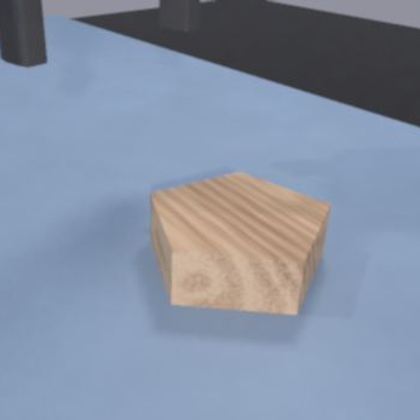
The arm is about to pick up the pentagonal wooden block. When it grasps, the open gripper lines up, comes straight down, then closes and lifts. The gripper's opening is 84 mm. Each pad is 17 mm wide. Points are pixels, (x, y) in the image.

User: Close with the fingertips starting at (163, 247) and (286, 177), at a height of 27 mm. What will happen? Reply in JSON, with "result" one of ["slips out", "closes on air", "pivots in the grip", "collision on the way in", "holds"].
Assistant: {"result": "closes on air"}
